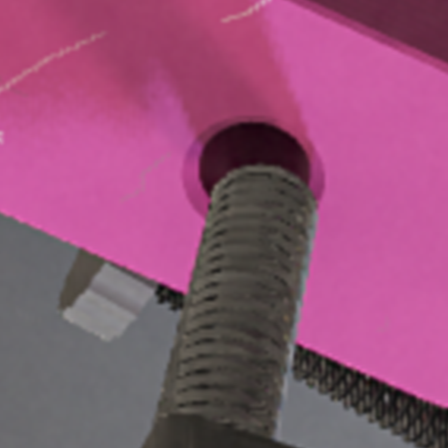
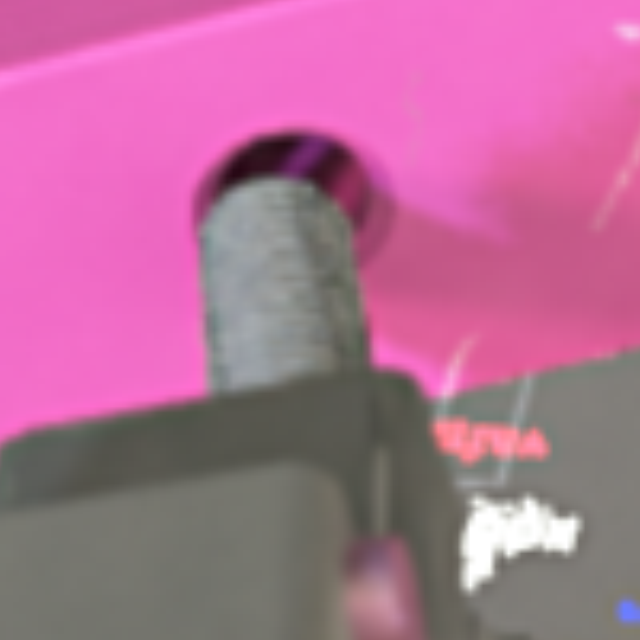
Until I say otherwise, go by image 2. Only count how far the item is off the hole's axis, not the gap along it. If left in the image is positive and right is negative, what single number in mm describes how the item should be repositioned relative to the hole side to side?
-2 mm

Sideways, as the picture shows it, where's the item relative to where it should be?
Too far left

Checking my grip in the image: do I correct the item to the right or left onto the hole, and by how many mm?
Right, 2 mm

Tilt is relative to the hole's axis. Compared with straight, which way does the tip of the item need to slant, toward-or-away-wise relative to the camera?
Toward the camera

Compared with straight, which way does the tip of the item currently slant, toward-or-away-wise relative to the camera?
Away from the camera
